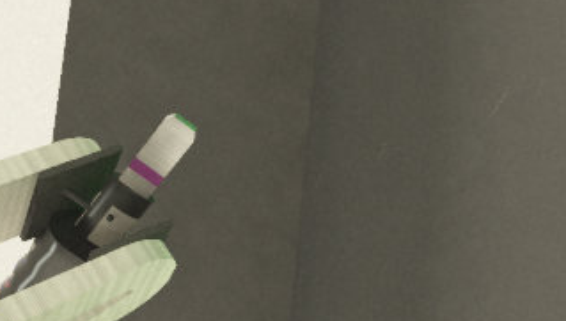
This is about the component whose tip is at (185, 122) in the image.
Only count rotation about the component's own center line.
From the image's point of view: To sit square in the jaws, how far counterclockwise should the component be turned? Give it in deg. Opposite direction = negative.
-30
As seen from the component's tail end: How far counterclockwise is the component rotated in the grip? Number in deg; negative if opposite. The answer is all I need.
-30
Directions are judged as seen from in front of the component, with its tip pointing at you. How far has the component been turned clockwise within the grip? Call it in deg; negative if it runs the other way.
-30
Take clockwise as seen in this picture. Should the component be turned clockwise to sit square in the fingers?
yes
